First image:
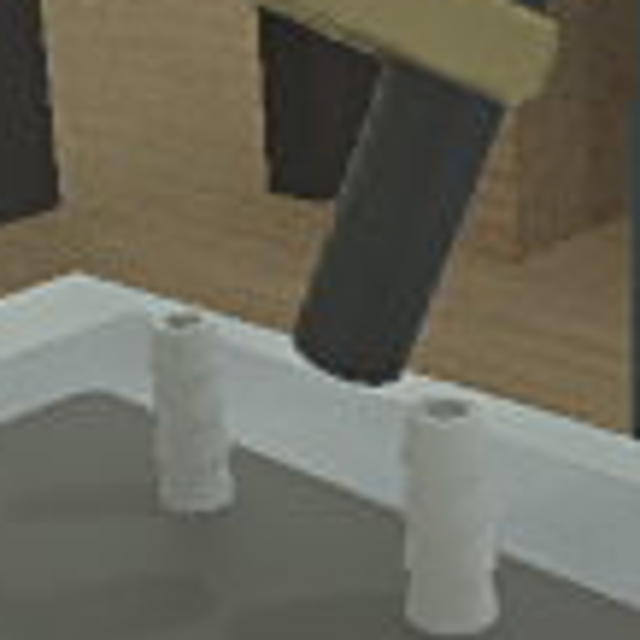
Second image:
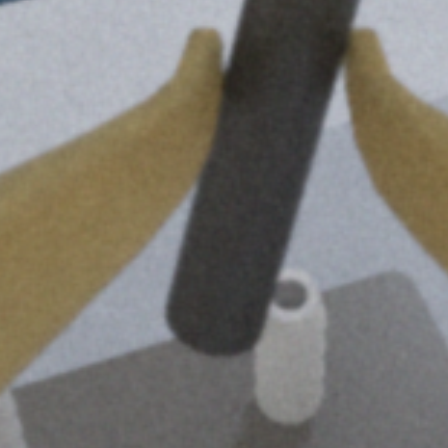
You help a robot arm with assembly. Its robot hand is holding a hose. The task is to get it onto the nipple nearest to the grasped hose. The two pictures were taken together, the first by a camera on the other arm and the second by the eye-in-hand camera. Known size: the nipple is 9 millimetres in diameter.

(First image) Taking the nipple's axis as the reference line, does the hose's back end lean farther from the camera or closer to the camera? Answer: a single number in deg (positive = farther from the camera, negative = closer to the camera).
-5
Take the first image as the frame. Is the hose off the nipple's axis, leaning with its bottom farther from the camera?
Yes
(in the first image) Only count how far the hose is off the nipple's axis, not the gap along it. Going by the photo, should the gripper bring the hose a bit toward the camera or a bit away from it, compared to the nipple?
A bit toward the camera, 5.0 mm.
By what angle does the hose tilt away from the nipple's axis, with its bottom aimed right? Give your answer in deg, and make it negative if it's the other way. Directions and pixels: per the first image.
-21
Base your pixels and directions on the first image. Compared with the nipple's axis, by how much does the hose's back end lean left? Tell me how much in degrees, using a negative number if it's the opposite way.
-21
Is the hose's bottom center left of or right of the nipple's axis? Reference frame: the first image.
Left
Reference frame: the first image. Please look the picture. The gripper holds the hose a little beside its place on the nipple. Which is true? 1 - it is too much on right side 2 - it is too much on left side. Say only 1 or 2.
2
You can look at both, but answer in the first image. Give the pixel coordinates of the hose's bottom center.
(345, 354)
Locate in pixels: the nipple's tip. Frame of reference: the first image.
(445, 409)
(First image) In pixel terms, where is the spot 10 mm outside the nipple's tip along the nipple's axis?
(441, 311)
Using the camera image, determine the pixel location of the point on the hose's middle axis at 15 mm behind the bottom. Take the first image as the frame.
(395, 220)
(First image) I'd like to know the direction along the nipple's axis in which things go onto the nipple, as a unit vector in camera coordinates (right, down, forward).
[0.07, 0.96, 0.28]
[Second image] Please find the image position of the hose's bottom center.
(213, 320)
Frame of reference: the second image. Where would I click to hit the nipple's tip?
(289, 294)
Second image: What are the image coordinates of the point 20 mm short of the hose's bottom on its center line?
(253, 174)
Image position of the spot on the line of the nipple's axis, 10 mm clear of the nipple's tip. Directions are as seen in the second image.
(290, 243)
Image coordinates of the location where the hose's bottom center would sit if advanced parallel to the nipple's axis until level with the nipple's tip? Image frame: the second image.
(214, 339)
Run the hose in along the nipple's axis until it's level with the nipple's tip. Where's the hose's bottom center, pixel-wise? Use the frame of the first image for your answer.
(347, 390)
